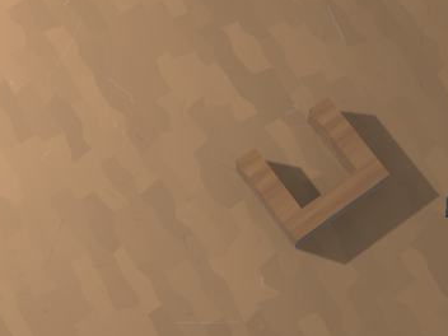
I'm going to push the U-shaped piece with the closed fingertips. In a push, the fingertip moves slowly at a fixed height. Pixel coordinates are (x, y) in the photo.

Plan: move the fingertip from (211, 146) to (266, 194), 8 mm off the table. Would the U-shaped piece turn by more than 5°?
Yes
